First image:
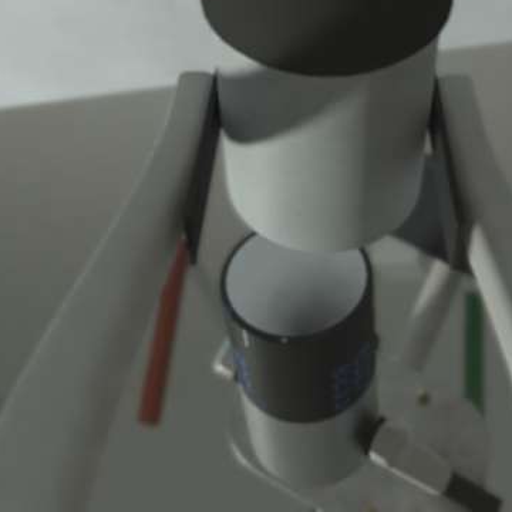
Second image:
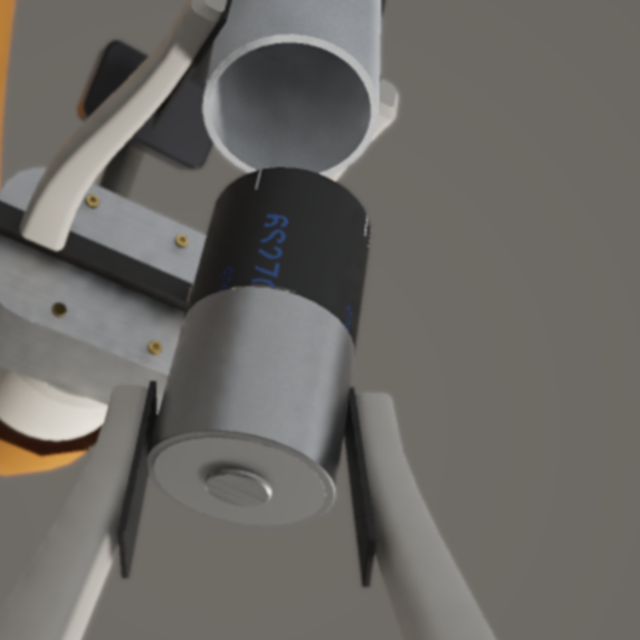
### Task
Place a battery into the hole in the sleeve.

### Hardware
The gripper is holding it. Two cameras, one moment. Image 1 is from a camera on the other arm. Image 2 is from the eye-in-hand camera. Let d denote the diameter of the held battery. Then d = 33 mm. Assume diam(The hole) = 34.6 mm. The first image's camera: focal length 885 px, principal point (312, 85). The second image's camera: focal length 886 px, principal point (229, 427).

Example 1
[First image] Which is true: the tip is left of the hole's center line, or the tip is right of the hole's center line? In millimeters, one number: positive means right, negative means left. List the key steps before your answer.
Tip at (296, 275), hole at (324, 174)
Gap along the axis ≈ 26.3 mm
Pushed straight in, it lands at (294, 195)
Its miss has a component of 29.4 px left
Scale that way ≈ 5.15 px/mm
Offset = 29.4 / 5.15 = 5.7 mm
So: -5.7

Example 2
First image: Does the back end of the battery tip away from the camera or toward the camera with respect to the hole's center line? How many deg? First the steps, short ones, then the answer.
Tip at (296, 275)
50 mm back along its center line: (311, 401)
If it were straight, that would be at (298, 392)
The difference has a component of 9.5 px toward the camera
At about 3.76 px/mm, that's 9.5 / 3.76 = 2.5 mm
Its back end leans asin(2.5 / 50) = 3° that way, so its tip points away from the camera
So: toward, 3 degrees

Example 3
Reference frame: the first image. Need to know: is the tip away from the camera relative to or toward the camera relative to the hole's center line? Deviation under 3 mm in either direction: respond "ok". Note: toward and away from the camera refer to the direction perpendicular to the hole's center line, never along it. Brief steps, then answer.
The first image: tip at (296, 275), hole at (324, 174)
The second image: tip at (290, 228), hole at (290, 114)
Let g be the gap along the axis, d the offset away from the first image's camera, and s the offset to the right in the first image
s ≈ -5.7 mm
In the first image it looks 21.6 mm out along the axis: 0.66 g - 0.75 d - 0.02 s = 21.6
In the second image it looks 2.5 mm across the axis (right is positive): 0.47 d - 0.88 s = 2.5
Solving: g = 26.5 mm, d = -5.4 mm
So: toward

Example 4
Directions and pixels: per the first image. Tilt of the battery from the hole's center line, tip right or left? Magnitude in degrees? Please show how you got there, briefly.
Tip at (296, 275)
50 mm back along its center line: (311, 401)
If it were straight, that would be at (298, 392)
The difference has a component of 13.0 px right
At about 4.01 px/mm, that's 13.0 / 4.01 = 3.2 mm
Its back end leans asin(3.2 / 50) = 4° that way, so its tip points left
So: left, 4 degrees
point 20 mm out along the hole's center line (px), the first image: (323, 236)
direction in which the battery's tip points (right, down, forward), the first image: [-0.06, -0.76, -0.64]
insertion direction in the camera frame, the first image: [0.00, -0.73, -0.68]
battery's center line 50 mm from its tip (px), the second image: (249, 430)
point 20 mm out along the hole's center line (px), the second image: (283, 178)
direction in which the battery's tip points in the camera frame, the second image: [0.18, -0.83, 0.52]
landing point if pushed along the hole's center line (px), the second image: (298, 143)

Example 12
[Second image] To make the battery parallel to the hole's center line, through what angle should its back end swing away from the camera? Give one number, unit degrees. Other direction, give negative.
-1

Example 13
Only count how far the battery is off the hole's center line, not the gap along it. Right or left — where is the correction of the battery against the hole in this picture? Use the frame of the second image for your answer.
Left
